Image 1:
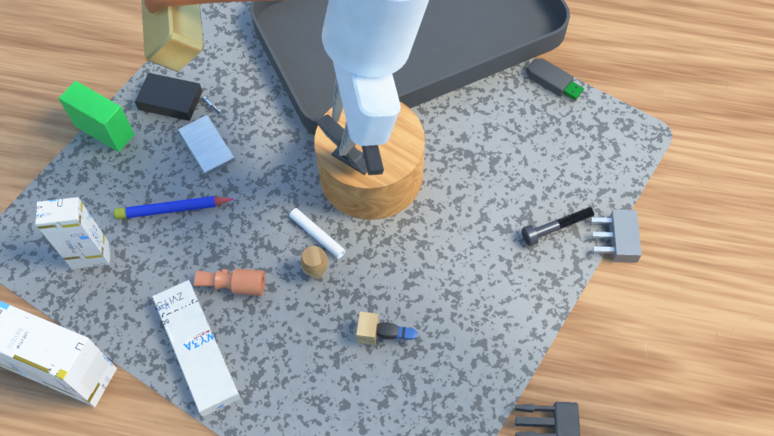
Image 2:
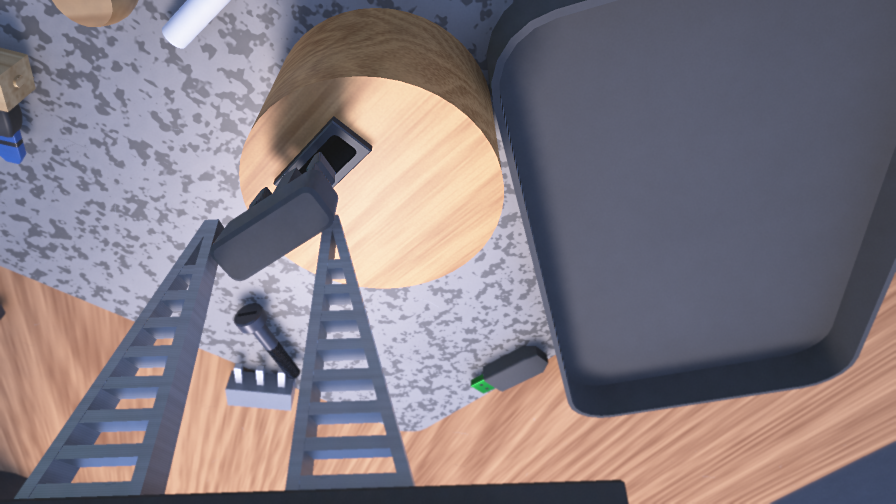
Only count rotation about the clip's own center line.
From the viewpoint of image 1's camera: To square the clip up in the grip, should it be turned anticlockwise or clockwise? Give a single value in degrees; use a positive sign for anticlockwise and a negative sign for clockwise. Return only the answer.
-28
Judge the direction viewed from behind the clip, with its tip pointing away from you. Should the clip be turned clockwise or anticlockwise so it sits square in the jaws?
clockwise
